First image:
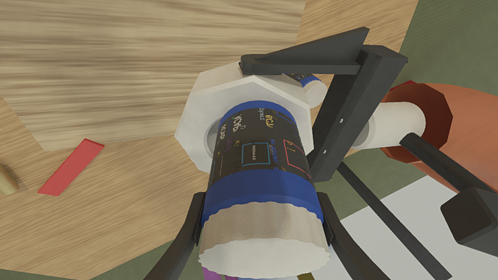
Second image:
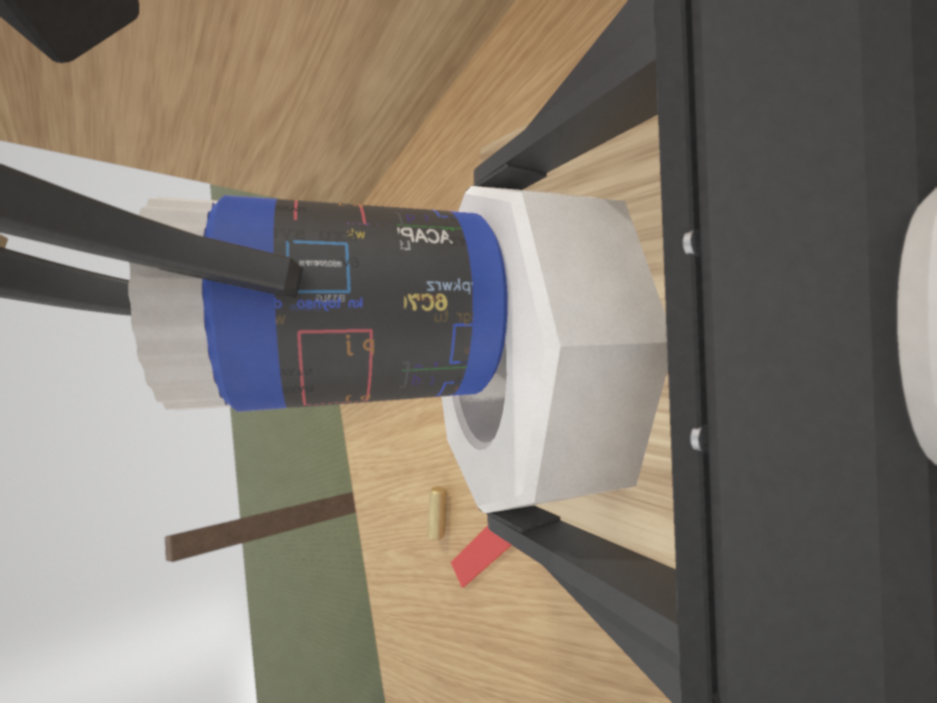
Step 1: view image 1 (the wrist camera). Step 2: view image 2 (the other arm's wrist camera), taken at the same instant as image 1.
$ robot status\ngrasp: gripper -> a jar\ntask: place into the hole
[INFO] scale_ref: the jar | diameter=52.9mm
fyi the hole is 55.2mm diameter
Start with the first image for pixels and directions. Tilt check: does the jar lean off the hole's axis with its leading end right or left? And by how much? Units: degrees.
Left, 1°

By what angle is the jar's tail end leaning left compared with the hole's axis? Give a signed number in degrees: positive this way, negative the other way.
-1

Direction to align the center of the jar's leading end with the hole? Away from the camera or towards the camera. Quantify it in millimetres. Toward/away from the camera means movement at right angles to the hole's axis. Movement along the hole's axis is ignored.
Away, 14.2 mm

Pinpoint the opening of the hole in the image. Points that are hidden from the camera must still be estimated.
[243, 146]

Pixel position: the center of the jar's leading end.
[257, 132]

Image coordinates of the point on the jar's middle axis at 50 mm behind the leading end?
[260, 198]

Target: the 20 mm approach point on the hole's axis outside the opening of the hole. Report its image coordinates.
[242, 167]

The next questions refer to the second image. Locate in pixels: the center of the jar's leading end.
[474, 305]

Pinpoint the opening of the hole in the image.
[470, 355]

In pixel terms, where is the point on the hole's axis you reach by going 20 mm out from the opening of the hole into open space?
[408, 358]

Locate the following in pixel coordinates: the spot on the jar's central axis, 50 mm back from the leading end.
[295, 306]

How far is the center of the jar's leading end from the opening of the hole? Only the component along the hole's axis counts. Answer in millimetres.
0.7 mm

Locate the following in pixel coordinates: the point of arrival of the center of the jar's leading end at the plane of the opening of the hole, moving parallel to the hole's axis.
[476, 305]

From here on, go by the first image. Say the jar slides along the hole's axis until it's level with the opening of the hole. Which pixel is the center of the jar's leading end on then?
[257, 131]

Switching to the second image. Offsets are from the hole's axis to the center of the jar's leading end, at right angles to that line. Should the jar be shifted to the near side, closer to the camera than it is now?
No

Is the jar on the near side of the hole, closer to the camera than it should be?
Yes

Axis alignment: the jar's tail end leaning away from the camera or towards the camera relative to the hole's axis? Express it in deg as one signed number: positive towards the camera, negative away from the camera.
+1
